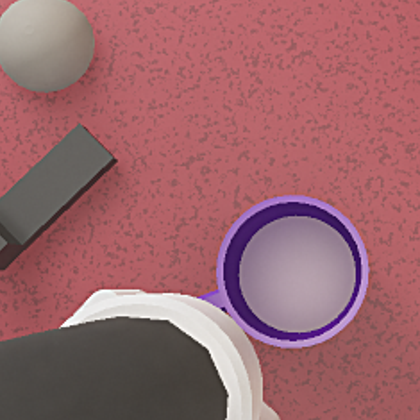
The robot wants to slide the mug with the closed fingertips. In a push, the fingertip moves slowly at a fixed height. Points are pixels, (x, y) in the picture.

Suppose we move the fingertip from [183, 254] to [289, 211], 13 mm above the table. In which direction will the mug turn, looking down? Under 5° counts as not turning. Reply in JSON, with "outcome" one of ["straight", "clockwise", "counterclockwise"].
{"outcome": "clockwise"}
